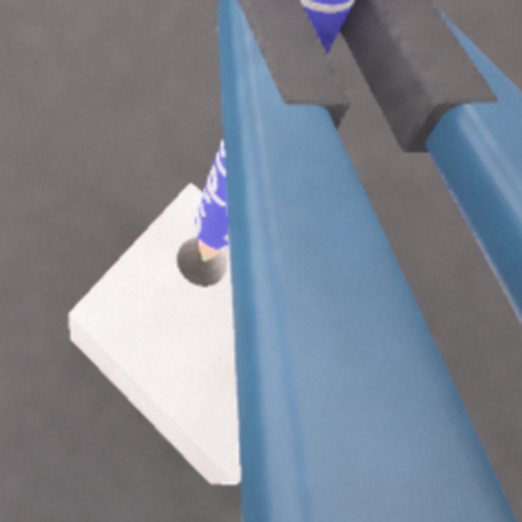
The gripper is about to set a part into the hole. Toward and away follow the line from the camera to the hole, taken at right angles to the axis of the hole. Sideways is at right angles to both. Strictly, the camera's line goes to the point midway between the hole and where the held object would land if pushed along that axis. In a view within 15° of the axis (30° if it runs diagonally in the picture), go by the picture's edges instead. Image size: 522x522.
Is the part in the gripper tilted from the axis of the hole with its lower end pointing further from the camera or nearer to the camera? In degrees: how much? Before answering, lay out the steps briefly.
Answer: If it were straight, the part would be seen about 16° from end-on
It's seen about 33° from end-on
Its top leans 33 - 16 = 17° further from the camera, so its lower end points nearer to the camera
Final answer: Nearer, 17°
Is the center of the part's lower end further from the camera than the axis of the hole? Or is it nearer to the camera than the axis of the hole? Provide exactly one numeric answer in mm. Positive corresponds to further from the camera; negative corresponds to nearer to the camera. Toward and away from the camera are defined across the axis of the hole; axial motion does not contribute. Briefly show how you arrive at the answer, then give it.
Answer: Lower end at x=204, y=259, hole at x=201, y=261
Gap along the axis ≈ 3.6 mm
Pushed straight in, it lands at x=202, y=262
Its miss has a component of 0.4 px nearer to the camera
Scale that way ≈ 4.16 px/mm
Offset = 0.4 / 4.16 = 0.1 mm
Final answer: -0.1
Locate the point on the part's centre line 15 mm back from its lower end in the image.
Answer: x=219, y=223
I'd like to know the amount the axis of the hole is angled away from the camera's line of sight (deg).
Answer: 15°
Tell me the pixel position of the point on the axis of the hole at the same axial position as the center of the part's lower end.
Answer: x=203, y=257
